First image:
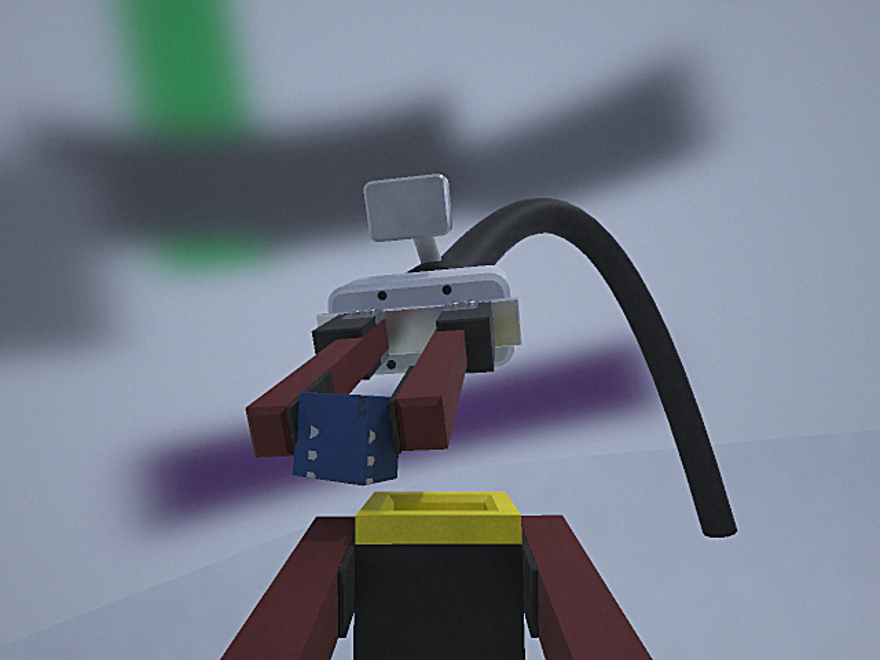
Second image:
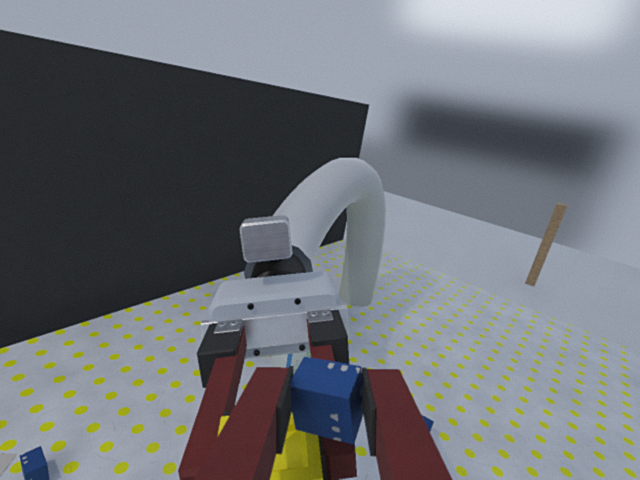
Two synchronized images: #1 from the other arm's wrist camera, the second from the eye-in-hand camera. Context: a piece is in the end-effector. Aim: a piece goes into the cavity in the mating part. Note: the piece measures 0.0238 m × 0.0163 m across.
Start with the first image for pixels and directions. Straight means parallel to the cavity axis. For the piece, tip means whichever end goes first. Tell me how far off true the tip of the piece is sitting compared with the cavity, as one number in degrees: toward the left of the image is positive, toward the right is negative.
3°

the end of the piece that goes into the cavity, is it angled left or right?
left

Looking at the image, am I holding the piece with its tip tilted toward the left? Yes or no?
Yes

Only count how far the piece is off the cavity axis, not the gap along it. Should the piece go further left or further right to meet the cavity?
right

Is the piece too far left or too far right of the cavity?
left

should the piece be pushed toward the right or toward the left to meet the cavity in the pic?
toward the right
